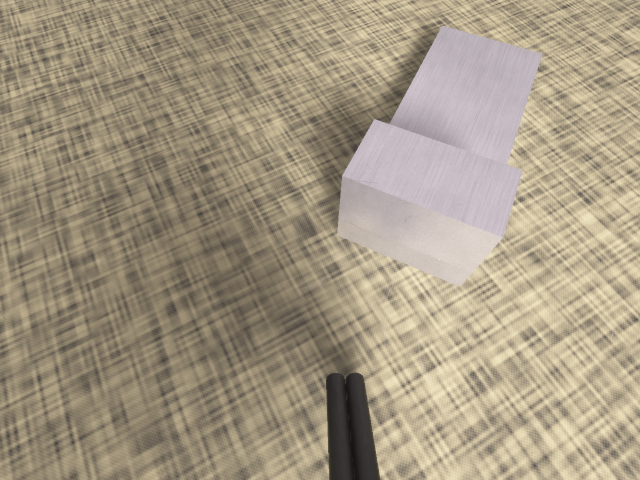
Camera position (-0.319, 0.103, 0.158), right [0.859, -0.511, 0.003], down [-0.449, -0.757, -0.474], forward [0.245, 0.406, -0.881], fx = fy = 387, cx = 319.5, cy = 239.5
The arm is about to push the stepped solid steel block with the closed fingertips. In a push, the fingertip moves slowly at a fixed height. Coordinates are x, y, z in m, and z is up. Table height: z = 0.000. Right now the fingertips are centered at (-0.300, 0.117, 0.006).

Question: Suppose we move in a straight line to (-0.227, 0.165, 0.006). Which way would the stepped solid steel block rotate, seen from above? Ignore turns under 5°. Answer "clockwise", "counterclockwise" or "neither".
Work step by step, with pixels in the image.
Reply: The push goes from (345, 381) to (420, 204).
In the image, it goes mostly up.
The center of mass is at (443, 150). Projected to the push's height, it's at (438, 161).
The push's line passes through the center of mass.
Pushing up, through the center of mass, slides it with almost no turn.
Answer: neither

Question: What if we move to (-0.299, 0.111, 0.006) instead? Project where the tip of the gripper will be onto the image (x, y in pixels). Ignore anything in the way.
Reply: (355, 395)

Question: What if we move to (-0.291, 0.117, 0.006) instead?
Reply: (364, 367)
